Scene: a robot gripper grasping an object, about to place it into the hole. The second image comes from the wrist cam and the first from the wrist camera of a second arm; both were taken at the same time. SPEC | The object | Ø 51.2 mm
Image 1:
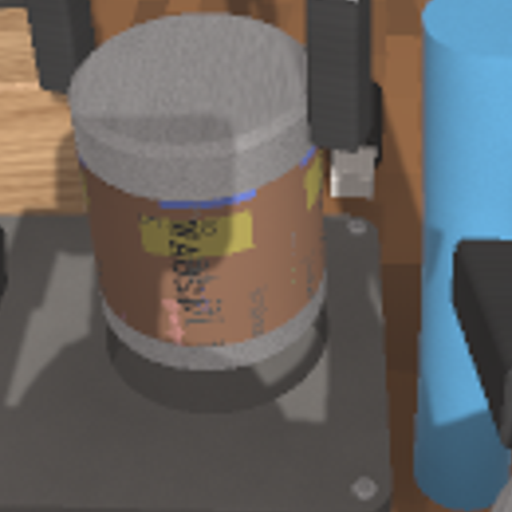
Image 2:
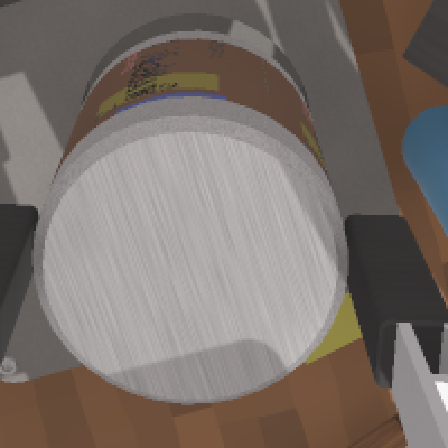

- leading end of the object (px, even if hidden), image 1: (213, 291)
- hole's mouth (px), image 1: (216, 325)
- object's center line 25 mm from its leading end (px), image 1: (205, 208)
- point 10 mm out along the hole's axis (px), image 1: (214, 294)
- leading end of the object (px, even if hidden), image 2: (194, 143)
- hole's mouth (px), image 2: (194, 125)
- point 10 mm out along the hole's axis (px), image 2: (194, 140)
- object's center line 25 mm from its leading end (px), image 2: (192, 186)
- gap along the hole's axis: 11.1 mm
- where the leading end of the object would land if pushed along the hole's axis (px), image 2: (195, 126)
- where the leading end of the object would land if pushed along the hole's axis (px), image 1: (216, 325)
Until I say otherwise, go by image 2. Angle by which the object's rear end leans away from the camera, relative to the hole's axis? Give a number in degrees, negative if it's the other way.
0.0
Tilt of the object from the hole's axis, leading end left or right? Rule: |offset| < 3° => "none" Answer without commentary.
none
